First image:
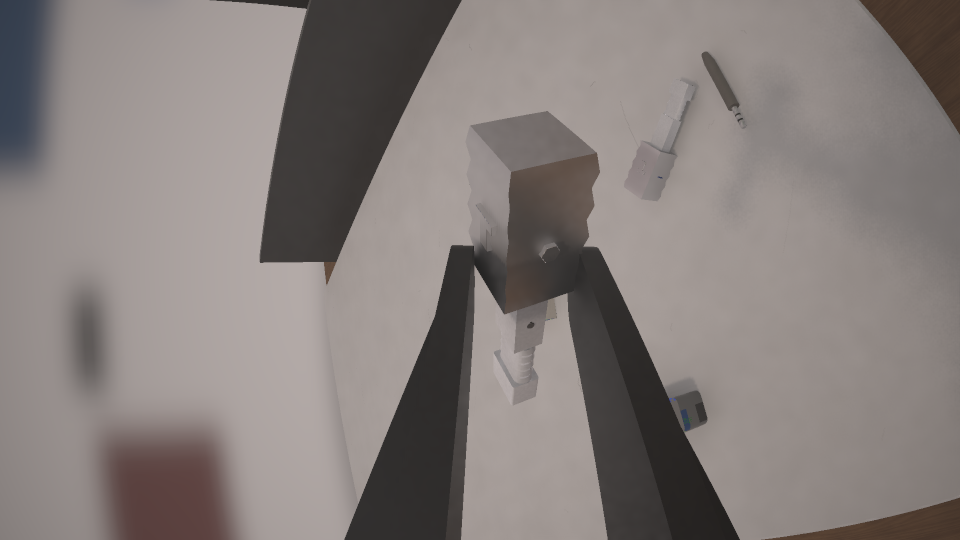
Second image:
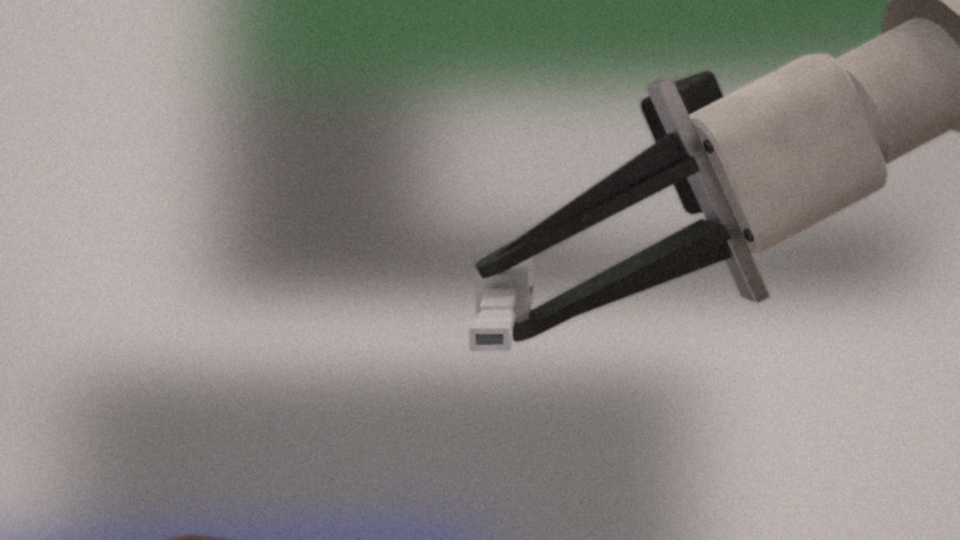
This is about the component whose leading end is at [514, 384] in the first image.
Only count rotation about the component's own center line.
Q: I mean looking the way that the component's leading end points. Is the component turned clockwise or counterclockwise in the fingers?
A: counterclockwise
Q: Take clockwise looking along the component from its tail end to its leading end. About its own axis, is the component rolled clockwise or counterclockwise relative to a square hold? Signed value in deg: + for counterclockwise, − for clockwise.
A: 24.2
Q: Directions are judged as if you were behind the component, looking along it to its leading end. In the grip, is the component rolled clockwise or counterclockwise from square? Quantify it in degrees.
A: counterclockwise, 24.2°
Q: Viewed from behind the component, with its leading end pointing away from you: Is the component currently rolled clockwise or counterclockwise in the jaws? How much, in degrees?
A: counterclockwise, 24.2°
